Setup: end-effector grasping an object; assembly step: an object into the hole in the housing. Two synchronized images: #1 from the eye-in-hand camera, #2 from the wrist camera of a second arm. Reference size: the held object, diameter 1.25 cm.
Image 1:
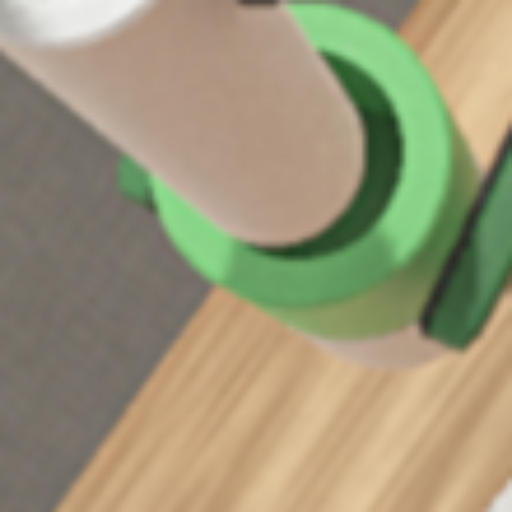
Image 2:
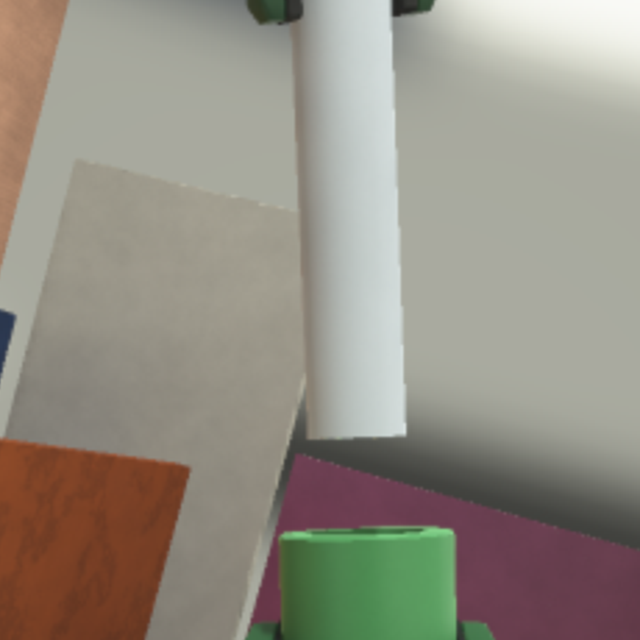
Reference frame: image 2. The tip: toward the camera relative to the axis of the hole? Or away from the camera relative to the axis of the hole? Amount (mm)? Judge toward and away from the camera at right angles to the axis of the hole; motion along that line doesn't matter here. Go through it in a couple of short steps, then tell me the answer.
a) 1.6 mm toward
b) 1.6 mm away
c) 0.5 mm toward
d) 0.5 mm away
Image 2: tip at (357, 437), hole at (366, 531)
Image 1: tip at (272, 151), hole at (298, 152)
Let g be the gap along the axis, d the offset away from image 2's camera, and s the offset to the right in image 2
s ≈ -0.9 mm
In image 2 it looks 12.0 mm out along the axis: 1.0 g + 0.05 d = 12.0
In image 1 it looks -1.2 mm across the axis (right is positive): -0.93 d - 0.37 s = -1.2
Solving: g = 11.9 mm, d = 1.6 mm
Answer: b
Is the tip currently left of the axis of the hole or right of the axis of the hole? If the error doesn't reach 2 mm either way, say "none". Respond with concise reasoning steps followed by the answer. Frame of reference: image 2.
Tip at (357, 437), hole at (366, 531)
Gap along the axis ≈ 11.9 mm
Pushed straight in, it lands at (359, 531)
Its miss has a component of 6.8 px left
Scale that way ≈ 7.85 px/mm
Offset = 6.8 / 7.85 = 0.9 mm
Answer: none
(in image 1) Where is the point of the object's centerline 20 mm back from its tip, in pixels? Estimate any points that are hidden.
(221, 95)
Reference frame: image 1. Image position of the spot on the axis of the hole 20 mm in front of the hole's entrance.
(249, 102)
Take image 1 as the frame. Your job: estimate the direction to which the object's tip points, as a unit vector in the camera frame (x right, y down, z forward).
[0.18, 0.30, 0.94]
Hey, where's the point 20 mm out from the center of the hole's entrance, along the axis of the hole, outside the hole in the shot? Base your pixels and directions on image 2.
(362, 373)
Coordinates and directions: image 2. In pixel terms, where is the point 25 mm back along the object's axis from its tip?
(349, 238)
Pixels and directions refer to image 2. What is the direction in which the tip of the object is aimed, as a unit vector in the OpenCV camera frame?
[0.04, 1.00, 0.07]
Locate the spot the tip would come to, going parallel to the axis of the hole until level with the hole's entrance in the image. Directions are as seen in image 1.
(299, 178)
